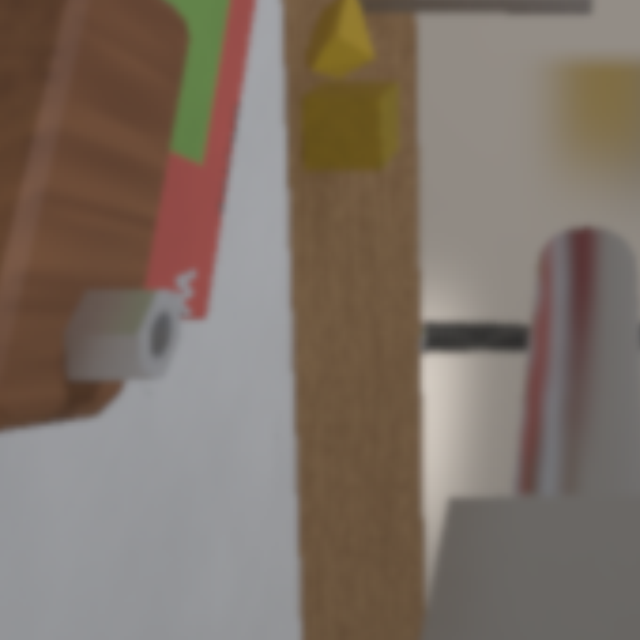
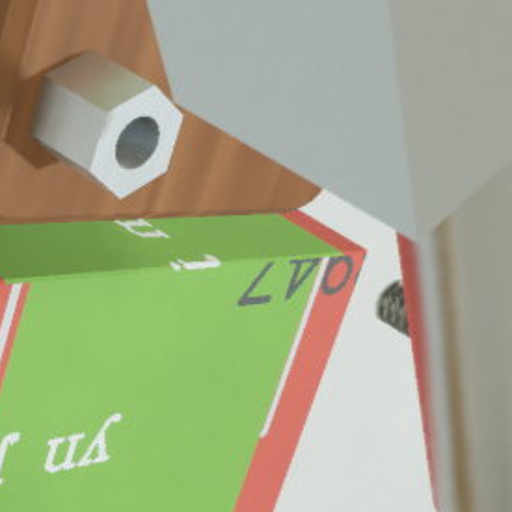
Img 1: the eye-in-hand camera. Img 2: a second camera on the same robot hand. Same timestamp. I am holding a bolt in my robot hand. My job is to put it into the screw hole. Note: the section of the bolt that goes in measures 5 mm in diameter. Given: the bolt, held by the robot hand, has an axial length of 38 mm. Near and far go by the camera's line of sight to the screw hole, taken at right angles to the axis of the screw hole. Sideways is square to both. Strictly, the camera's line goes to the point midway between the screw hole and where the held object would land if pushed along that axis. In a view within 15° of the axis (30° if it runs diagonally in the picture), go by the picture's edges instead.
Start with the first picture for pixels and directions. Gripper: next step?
It's lined up and straight, so push it straight in.
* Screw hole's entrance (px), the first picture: (160, 334)
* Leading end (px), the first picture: (423, 337)
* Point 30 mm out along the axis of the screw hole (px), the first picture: (368, 333)
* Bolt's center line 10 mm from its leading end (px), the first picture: (491, 336)
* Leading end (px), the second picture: (389, 298)
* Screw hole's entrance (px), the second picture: (137, 142)
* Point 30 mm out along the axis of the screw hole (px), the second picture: (335, 261)
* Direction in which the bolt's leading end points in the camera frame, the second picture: [-0.79, -0.48, 0.38]
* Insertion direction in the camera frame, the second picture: [-0.79, -0.48, 0.38]
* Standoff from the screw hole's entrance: 38.0 mm
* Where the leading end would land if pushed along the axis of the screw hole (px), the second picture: (133, 144)
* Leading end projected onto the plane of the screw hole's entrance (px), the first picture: (161, 337)
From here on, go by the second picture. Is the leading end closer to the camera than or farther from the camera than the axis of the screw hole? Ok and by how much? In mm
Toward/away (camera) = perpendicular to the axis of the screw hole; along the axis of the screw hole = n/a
Closer, 0.4 mm
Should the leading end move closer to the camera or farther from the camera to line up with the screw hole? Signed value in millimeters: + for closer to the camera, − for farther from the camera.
-0.4
